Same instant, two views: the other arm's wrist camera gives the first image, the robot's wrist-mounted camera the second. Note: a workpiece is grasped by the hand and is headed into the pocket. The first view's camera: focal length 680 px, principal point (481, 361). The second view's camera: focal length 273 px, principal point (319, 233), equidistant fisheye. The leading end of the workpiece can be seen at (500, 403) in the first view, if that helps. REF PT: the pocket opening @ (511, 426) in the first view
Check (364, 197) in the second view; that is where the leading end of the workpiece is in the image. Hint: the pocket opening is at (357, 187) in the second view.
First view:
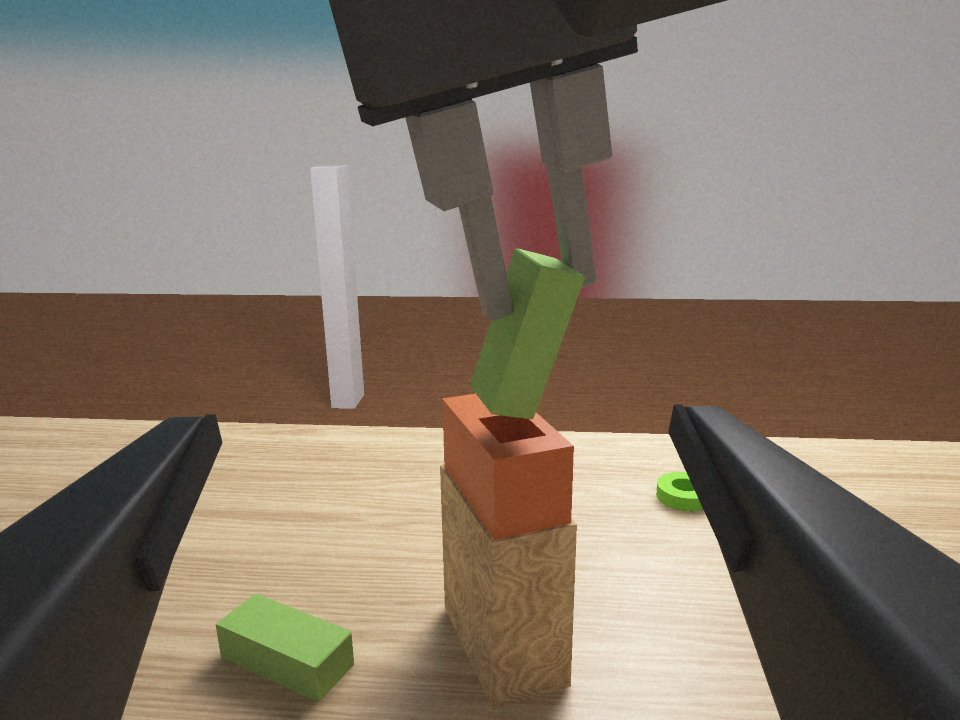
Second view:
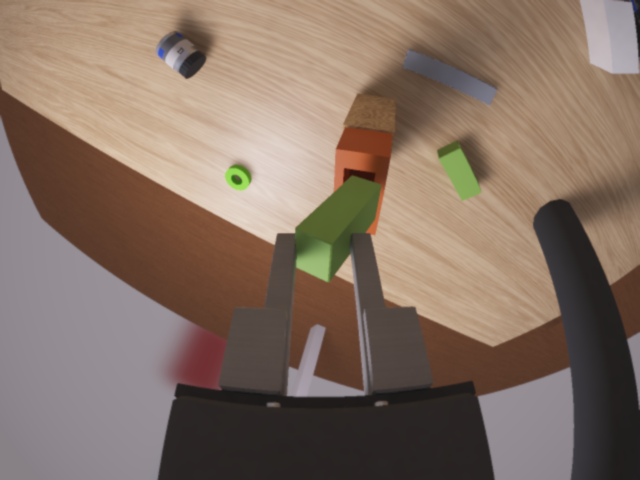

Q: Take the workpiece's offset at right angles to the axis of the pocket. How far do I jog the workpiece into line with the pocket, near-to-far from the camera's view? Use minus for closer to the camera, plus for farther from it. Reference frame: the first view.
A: +4 mm
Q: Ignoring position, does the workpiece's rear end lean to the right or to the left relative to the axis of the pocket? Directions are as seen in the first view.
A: right
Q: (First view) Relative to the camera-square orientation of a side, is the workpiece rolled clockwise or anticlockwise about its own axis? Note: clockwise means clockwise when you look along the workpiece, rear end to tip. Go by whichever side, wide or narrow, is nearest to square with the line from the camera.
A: anticlockwise
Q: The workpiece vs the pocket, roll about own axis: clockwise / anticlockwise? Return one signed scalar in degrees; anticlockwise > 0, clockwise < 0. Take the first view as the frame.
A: 1
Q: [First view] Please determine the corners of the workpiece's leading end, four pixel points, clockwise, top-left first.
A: (471, 387), (508, 393), (530, 419), (491, 414)
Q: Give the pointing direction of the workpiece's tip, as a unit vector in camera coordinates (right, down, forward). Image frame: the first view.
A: [-0.30, 0.90, 0.31]
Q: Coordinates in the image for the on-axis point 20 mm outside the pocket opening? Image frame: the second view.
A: (353, 203)
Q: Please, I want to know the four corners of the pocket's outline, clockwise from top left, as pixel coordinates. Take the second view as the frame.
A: (343, 167), (375, 172), (370, 205), (341, 200)
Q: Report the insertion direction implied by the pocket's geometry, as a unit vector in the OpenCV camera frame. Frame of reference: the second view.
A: [0.24, -0.70, 0.67]
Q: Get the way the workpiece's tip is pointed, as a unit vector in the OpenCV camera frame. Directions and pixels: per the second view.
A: [0.51, -0.54, 0.67]
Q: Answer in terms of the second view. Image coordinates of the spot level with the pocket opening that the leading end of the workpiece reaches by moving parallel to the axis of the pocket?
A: (366, 186)
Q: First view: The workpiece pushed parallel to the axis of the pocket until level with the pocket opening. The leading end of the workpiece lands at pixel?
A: (500, 430)
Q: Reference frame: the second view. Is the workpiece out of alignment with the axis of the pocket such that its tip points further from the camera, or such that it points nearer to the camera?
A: further
